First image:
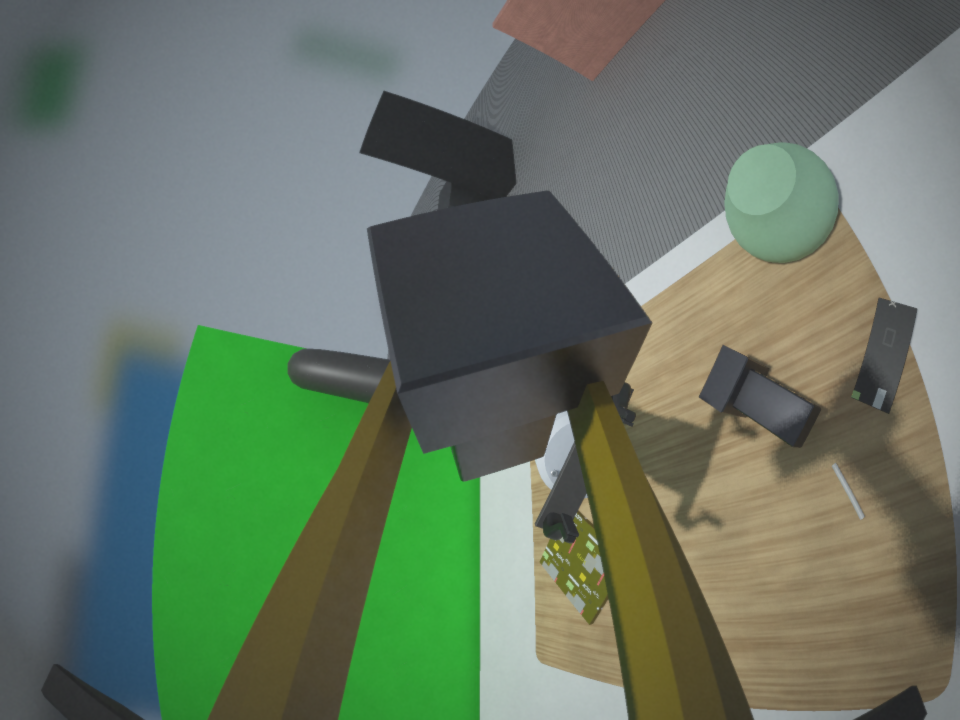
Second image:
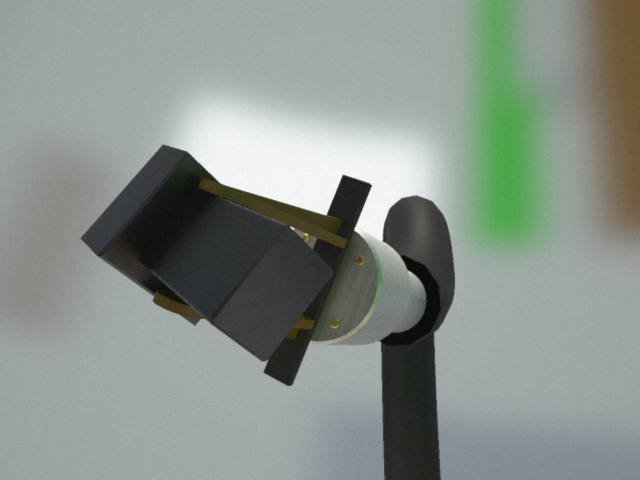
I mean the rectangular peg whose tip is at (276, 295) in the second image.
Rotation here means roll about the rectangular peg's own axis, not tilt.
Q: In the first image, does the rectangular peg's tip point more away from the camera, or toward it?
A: away
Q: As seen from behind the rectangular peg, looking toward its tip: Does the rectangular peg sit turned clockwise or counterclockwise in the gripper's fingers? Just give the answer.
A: counterclockwise
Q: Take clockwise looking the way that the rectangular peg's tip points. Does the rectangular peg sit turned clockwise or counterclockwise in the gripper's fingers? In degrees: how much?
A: counterclockwise, 19 deg
